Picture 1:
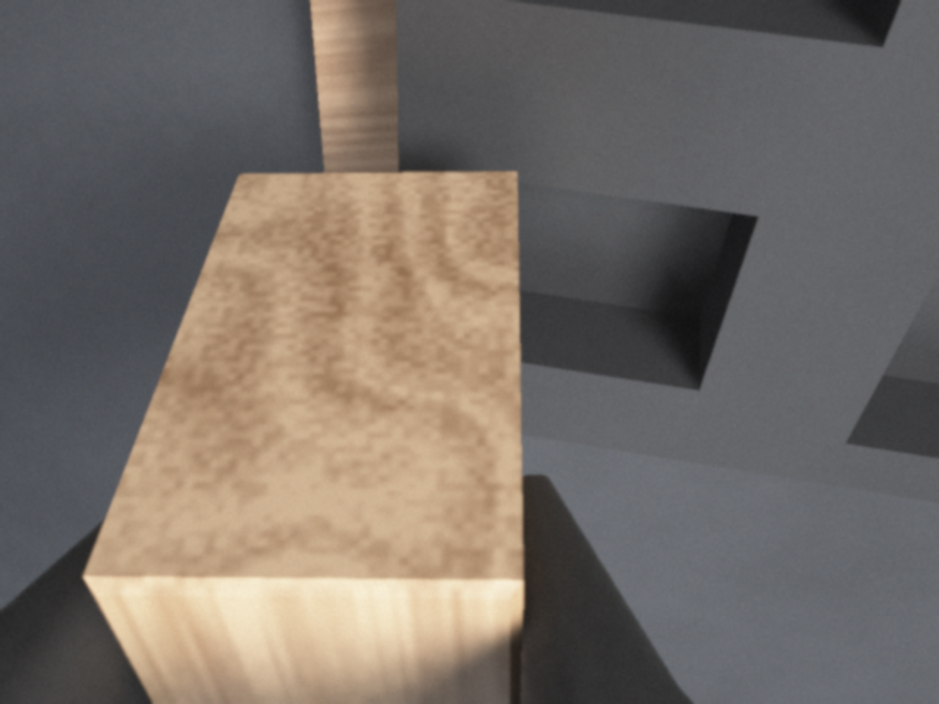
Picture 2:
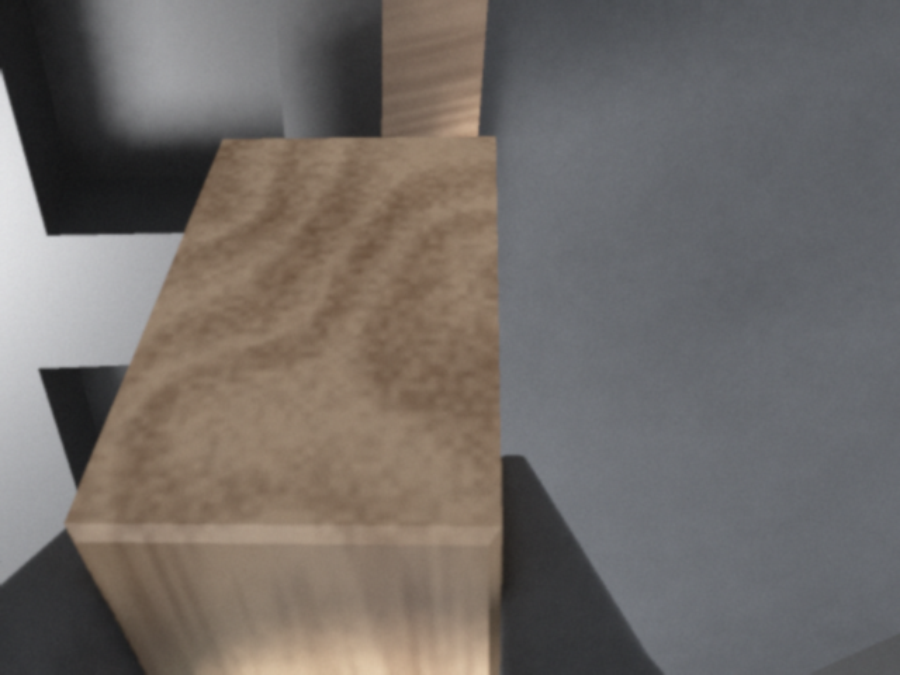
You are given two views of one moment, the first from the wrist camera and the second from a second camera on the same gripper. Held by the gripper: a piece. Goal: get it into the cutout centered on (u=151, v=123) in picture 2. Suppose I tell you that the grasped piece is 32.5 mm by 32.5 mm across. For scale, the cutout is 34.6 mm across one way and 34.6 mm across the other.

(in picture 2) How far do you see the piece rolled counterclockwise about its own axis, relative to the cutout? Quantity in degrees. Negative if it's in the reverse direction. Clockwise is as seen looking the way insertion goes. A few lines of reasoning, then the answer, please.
Across its leading end, its midline runs from [256, 243] to [487, 242]
Matched to the cutout, that would run from [255, 236] to [487, 250]
So it's rolled about 5° counterclockwise
So: 5
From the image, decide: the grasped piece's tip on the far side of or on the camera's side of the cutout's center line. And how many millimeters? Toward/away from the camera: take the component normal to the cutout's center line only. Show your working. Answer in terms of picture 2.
Picture 2: leading end at [371, 243], cutout at [151, 123]
Picture 1: leading end at [390, 277], cutout at [606, 293]
Let g be the gap along the axis, d the offset away from picture 2's camera, and s the offset to the right in picture 2
s ≈ 29.8 mm
In picture 2 it looks 4.8 mm out along the axis: 0.47 g + 0.86 d - 0.22 s = 4.8
In picture 1 it looks 0.6 mm out along the axis: 0.67 g - 0.72 d - 0.18 s = 0.6
Solving: g = 14.5 mm, d = 5.3 mm
So: 5.3 mm to the far side
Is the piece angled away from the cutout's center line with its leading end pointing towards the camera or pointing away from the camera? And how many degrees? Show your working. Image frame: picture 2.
Leading end at [371, 243]
50 mm back along its center line: [320, 574]
If it were straight, that would be at [396, 552]
The difference has a component of 30.9 px away from the camera
At about 7.06 px/mm, that's 30.9 / 7.06 = 4.4 mm
Its tail end leans asin(4.4 / 50) = 5° that way, so its leading end points towards the camera
So: 5 degrees towards
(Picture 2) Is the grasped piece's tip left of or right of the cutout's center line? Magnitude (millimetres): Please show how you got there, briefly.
Leading end at [371, 243], cutout at [151, 123]
Gap along the axis ≈ 14.4 mm
Pushed straight in, it lands at [367, 188]
Its miss has a component of 220.3 px right
Scale that way ≈ 7.4 px/mm
Offset = 220.3 / 7.4 = 29.8 mm
So: 29.8 mm right
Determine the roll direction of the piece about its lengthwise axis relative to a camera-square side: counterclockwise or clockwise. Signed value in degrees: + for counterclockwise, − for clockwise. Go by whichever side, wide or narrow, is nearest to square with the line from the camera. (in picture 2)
12
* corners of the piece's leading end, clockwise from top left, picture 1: [250, 176], [508, 174], [508, 363], [291, 363]
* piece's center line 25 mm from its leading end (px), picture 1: [369, 419]
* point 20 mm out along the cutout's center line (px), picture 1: [595, 396]
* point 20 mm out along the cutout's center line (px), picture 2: [127, 201]
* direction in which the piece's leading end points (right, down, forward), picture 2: [0.03, -0.68, 0.73]
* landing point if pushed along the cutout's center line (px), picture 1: [413, 209]
